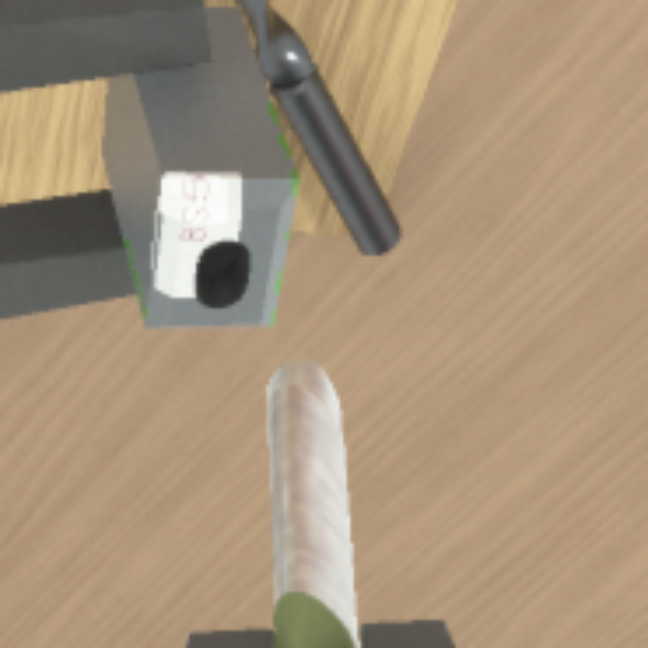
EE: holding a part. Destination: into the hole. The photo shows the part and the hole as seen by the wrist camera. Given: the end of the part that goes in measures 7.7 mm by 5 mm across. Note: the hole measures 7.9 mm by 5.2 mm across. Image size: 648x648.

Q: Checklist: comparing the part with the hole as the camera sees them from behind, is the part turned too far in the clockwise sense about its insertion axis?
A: No

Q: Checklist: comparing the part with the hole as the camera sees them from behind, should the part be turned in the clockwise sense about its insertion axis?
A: Yes

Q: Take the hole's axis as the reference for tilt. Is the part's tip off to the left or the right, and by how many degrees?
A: The right, 10°

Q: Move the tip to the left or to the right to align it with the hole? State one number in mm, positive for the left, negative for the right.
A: 4

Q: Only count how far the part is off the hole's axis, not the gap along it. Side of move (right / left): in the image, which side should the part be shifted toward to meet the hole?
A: Left

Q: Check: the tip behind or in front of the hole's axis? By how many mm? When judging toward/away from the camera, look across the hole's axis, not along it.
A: in front, 9 mm

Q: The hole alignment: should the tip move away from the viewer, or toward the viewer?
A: away
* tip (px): (304, 389)
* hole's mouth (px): (222, 274)
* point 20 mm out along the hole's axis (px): (264, 416)
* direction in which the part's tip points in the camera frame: [-0.05, -0.80, 0.60]
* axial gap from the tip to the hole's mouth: 28 mm
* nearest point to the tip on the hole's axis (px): (282, 476)
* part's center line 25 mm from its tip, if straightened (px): (376, 614)
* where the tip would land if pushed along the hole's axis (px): (239, 188)
